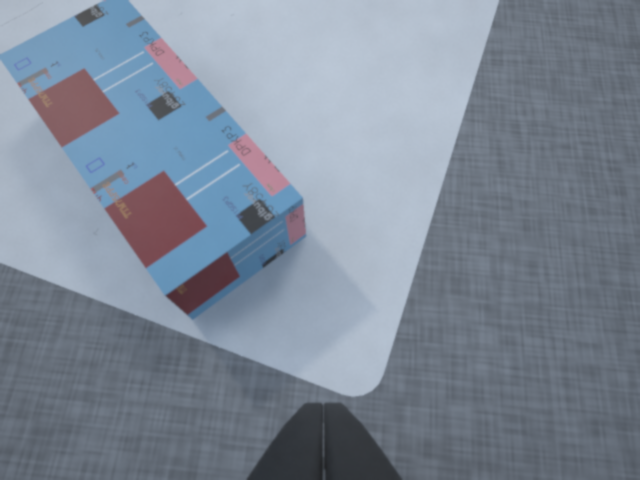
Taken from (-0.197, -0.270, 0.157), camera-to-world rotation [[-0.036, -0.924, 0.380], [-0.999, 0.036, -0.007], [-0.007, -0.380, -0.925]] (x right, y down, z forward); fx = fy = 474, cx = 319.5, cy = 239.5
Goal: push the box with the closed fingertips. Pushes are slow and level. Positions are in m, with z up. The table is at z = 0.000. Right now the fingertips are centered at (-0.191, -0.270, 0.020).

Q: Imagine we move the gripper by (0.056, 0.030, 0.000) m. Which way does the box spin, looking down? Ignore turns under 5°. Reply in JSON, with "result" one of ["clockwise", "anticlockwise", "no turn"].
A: {"result": "no turn"}
